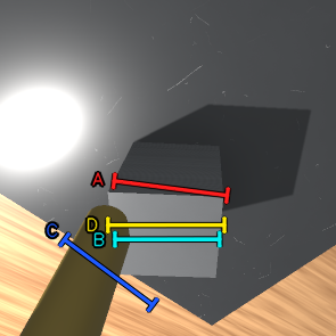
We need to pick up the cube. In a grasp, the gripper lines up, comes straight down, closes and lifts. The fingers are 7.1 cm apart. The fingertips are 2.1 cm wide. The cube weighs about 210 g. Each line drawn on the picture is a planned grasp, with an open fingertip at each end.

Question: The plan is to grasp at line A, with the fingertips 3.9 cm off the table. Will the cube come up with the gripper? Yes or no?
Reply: Yes
